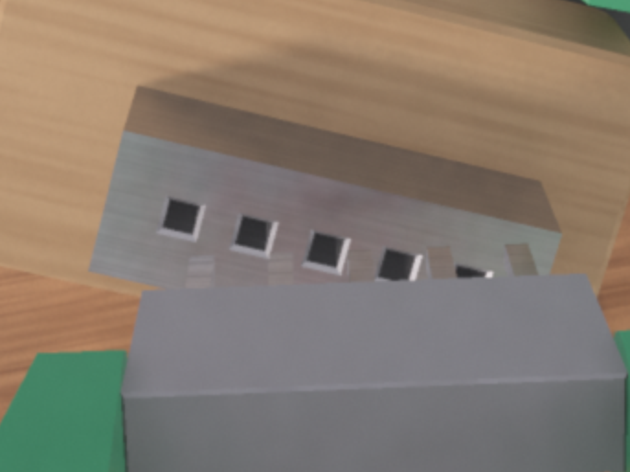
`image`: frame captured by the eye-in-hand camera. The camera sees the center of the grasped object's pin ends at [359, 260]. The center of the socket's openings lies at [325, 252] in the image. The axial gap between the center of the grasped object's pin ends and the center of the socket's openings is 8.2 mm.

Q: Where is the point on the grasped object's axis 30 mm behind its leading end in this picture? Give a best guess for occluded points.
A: [376, 430]
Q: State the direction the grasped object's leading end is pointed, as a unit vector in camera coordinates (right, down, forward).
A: [-0.03, -0.20, 0.98]
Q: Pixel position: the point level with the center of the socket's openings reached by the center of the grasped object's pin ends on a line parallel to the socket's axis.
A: [356, 225]
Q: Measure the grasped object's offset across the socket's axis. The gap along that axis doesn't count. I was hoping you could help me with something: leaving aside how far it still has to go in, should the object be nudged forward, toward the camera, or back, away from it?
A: back
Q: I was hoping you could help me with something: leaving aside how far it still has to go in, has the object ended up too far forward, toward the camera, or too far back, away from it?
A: forward
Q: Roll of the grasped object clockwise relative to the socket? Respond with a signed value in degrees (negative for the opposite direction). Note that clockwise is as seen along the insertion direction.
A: -16
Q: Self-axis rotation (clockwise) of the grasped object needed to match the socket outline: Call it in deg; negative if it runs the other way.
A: 16
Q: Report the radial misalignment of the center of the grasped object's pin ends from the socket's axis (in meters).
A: 0.0045 m
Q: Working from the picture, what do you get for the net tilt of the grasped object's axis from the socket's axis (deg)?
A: 0 degrees
